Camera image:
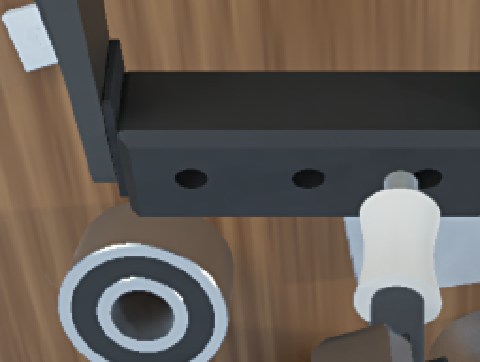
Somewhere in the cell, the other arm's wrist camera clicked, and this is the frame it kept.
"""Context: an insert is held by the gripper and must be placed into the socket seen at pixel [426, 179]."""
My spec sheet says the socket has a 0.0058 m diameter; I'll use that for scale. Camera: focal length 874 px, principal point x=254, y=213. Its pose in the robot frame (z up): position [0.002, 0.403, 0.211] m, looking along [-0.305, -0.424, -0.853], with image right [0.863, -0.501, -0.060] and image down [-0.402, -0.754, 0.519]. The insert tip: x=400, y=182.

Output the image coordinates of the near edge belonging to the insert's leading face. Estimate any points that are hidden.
x=399, y=170
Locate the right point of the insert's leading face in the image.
x=417, y=180
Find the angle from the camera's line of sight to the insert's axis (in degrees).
44.2°
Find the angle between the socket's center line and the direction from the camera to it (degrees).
53.8°
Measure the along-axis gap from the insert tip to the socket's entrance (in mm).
4.4 mm
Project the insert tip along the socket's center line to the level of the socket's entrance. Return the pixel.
x=398, y=161
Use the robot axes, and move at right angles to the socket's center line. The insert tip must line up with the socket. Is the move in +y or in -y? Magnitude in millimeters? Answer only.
-y, 6.7 mm
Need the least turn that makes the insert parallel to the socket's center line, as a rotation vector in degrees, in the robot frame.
[11, 2, 3]
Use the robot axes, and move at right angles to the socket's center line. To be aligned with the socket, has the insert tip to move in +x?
Yes
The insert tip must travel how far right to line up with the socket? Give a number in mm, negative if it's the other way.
4.3
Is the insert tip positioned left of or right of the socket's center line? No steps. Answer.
Left
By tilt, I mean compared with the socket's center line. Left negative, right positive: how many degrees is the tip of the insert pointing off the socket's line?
5.6°
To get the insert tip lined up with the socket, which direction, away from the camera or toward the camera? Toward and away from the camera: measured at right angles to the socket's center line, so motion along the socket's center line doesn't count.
Away
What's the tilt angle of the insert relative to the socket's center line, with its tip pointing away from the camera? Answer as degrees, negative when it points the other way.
9.9
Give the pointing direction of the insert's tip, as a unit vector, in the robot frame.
[0.20, 0.19, -0.96]
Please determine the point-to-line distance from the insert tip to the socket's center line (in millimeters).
7.6 mm
